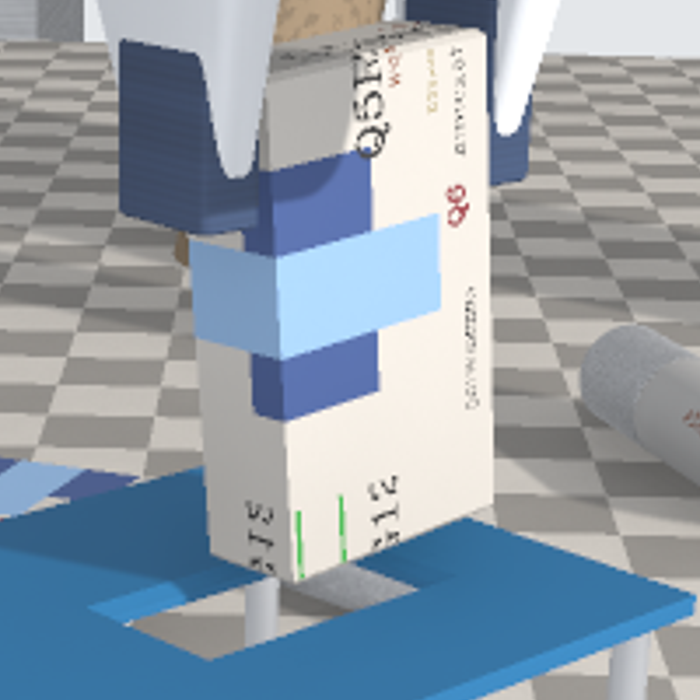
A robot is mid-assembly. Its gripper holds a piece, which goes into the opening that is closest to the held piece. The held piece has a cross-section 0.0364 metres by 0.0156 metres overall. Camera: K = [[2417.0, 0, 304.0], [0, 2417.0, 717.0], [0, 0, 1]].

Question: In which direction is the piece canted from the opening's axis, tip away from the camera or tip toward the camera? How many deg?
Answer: Away, 1.1°
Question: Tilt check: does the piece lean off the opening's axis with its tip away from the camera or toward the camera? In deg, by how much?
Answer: Away, 1.1°
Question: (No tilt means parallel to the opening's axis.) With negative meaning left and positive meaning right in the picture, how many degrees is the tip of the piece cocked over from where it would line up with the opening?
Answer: 4.3°
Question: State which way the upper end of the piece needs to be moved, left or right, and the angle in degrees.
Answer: Right, 4.3 degrees
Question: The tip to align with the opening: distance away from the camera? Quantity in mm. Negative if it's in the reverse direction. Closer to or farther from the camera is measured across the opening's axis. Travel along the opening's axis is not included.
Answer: -13
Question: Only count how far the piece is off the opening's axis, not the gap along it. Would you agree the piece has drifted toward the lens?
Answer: No
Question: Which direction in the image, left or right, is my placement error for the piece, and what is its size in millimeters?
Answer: Right, 10 mm
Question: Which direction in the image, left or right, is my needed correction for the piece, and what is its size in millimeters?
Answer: Left, 10 mm
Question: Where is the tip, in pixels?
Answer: (355, 533)
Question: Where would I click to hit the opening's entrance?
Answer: (276, 591)
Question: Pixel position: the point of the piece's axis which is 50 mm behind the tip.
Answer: (338, 147)
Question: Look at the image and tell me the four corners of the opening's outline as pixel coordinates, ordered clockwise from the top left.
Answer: (108, 608), (334, 538), (436, 575), (210, 651)
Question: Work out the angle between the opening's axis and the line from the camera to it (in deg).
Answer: 69.1°
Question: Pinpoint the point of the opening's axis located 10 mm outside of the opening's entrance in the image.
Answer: (277, 516)
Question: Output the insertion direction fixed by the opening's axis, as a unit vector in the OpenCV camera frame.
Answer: [-0.03, 0.91, 0.40]
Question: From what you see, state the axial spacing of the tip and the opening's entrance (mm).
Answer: 3 mm
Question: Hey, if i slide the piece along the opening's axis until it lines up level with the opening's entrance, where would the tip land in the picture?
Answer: (354, 557)
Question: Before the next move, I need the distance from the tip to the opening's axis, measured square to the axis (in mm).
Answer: 16 mm
